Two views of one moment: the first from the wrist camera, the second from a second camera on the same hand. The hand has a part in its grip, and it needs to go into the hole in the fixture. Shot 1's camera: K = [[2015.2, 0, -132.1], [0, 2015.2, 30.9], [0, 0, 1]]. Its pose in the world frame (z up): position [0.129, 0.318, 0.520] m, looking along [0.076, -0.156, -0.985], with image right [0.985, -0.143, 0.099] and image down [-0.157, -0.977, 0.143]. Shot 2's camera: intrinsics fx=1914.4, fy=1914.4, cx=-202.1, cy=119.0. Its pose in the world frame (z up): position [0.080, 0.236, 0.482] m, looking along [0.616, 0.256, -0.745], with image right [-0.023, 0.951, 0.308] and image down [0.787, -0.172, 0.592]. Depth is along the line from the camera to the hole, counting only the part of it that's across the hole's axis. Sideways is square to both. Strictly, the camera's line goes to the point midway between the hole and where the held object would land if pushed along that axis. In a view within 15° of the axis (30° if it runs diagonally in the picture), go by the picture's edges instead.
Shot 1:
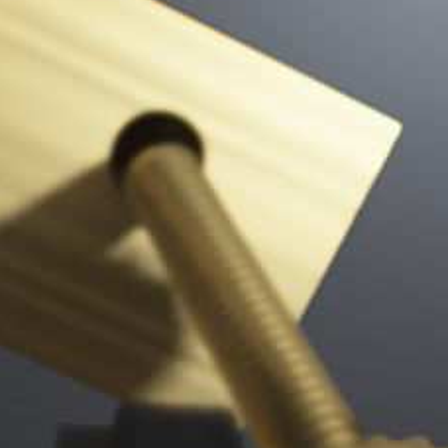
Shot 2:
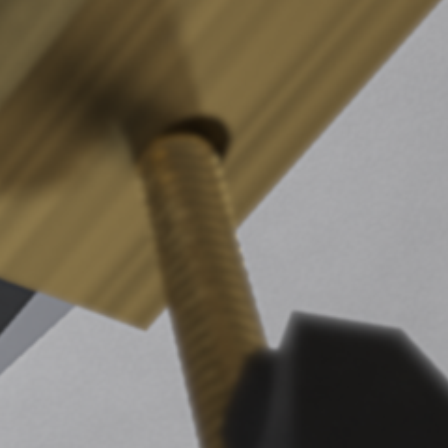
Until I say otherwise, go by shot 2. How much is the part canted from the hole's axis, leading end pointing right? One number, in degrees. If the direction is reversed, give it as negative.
14
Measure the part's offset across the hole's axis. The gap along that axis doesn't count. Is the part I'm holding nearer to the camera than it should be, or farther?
It's nearer than it should be.
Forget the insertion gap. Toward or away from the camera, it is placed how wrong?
Too much toward the camera
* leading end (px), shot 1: [162, 179]
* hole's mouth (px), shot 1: [157, 157]
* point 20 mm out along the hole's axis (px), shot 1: [251, 238]
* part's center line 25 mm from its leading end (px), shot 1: [302, 427]
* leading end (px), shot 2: [175, 164]
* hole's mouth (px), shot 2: [186, 154]
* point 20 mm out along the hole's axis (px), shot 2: [354, 376]
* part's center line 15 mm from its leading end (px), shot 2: [219, 337]
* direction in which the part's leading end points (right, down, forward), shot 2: [-0.01, -0.62, 0.78]
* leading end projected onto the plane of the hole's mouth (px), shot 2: [169, 156]
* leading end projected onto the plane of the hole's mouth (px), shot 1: [159, 176]
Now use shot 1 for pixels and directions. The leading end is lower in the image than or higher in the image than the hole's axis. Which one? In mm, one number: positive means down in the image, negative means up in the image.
1
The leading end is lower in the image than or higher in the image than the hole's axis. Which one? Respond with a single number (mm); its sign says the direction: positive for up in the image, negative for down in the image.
-1
